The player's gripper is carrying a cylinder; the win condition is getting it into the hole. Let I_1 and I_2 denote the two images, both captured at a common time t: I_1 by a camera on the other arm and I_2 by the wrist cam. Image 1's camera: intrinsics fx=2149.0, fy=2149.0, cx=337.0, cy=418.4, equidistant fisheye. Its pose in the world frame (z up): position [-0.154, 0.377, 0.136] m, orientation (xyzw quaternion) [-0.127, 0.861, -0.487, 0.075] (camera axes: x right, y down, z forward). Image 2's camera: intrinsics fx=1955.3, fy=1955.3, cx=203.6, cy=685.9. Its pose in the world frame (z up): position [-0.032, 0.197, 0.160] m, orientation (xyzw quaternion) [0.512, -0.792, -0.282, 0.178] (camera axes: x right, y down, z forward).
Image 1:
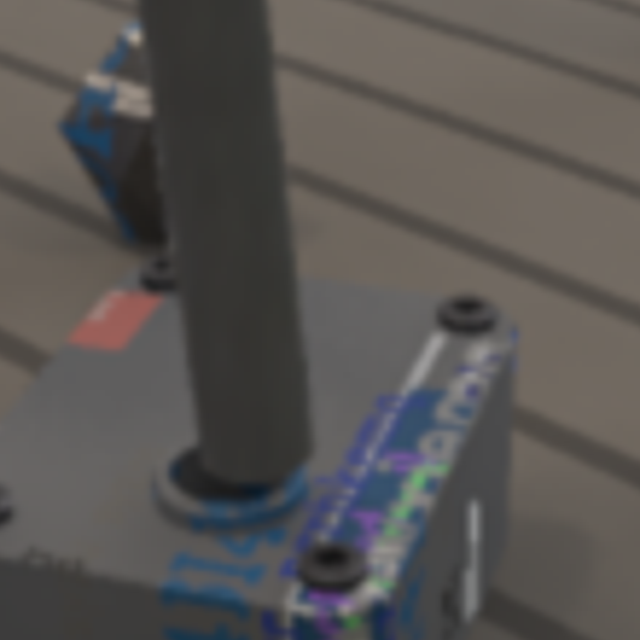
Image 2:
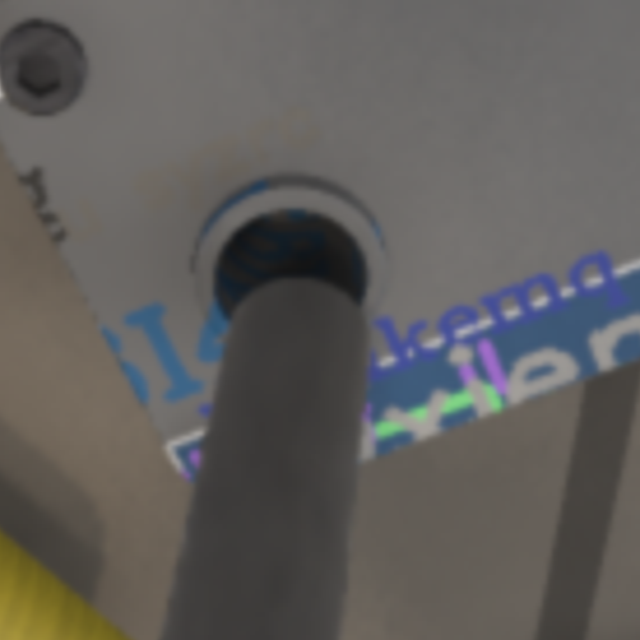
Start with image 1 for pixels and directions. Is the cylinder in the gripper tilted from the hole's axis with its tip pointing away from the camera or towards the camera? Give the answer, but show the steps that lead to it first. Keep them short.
If it were straight, the cylinder would be seen about 58° from end-on
It's seen about 54° from end-on
Its back end leans 58 - 54 = 4° towards the camera, so its tip points away from the camera
Final answer: Away
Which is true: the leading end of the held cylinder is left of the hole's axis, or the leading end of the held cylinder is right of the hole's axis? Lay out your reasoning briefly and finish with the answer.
Tip at (257, 448), hole at (228, 470)
Gap along the axis ≈ 3.5 mm
Pushed straight in, it lands at (258, 480)
Its miss has a component of 29.9 px right
Scale that way ≈ 10.85 px/mm
Offset = 29.9 / 10.85 = 2.8 mm
Final answer: Right
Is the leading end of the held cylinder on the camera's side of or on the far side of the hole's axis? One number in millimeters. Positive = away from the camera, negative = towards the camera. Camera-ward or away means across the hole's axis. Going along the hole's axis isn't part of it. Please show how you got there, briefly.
Image 1: tip at (257, 448), hole at (228, 470)
Image 2: tip at (298, 344), hole at (290, 280)
Let g be the gap along the axis, d the offset away from image 1's camera, and s the offset to the right in image 1
s ≈ 2.8 mm
In image 1 it looks 1.9 mm out along the axis: 0.85 g + 0.53 d = 1.9
In image 2 it looks 4.5 mm out along the axis: 0.46 g - 0.57 d + 0.68 s = 4.5
Solving: g = 3.4 mm, d = -1.8 mm
Final answer: -1.8
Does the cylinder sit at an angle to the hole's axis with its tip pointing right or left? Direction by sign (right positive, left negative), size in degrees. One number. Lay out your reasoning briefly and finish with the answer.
Tip at (257, 448)
30 mm back along its center line: (221, 158)
If it were straight, that would be at (249, 145)
The difference has a component of 28.5 px left
At about 11.94 px/mm, that's 28.5 / 11.94 = 2.4 mm
Its back end leans asin(2.4 / 30) = 5° that way, so its tip points right
Final answer: +5
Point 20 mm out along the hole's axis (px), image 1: (221, 278)
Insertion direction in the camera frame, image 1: [0.01, 0.86, 0.52]
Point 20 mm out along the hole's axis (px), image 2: (298, 424)
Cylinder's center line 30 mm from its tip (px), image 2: (260, 583)
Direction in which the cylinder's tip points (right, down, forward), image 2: [0.12, -0.62, 0.77]
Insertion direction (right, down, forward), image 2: [0.01, -0.63, 0.78]
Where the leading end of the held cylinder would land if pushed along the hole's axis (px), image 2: (297, 320)
